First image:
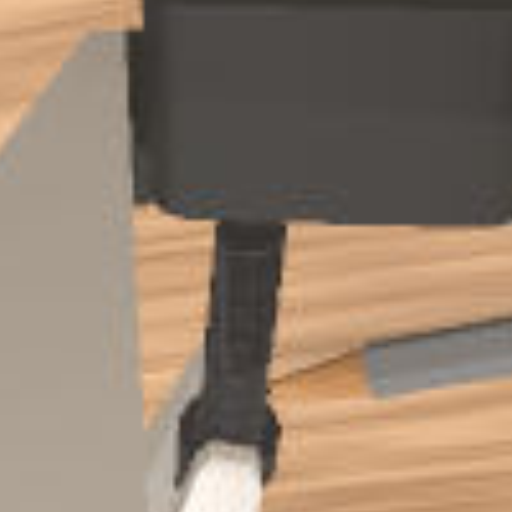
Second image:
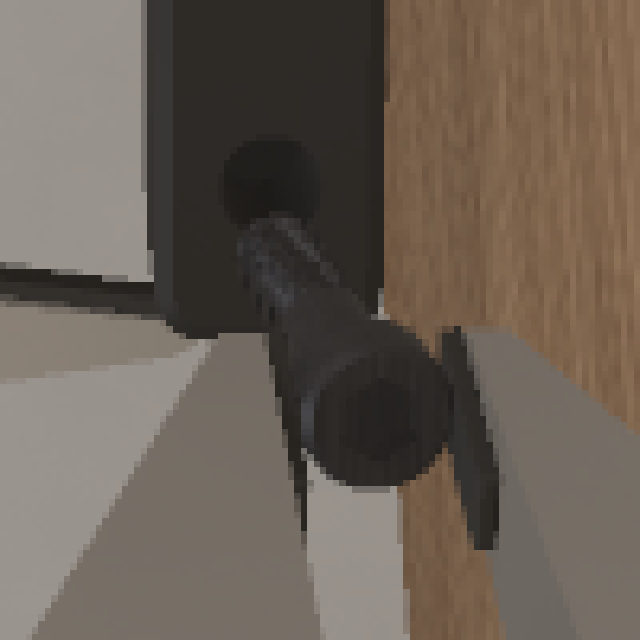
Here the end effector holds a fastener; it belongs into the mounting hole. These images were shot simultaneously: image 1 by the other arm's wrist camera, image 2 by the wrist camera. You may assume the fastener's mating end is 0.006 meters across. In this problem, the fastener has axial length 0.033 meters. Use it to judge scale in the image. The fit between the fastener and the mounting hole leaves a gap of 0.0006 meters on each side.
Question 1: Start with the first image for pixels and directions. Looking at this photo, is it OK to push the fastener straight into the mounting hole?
Not yet. Swing the fastener's rear end 4° right and 7° to the near side, pivoting on its tip. Move the fastener 3.2 mm right. Then guide it straight in.
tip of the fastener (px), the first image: (251, 226)
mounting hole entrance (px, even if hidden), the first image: (292, 166)
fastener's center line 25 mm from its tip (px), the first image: (231, 410)
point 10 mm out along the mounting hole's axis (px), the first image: (290, 257)
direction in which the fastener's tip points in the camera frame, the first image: [0.03, -0.69, -0.72]
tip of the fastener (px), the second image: (276, 254)
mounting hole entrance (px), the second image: (271, 187)
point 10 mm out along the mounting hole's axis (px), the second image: (281, 218)
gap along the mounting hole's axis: 6.6 mm
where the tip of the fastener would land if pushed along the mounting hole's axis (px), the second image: (270, 232)
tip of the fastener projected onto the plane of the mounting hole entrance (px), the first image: (251, 165)
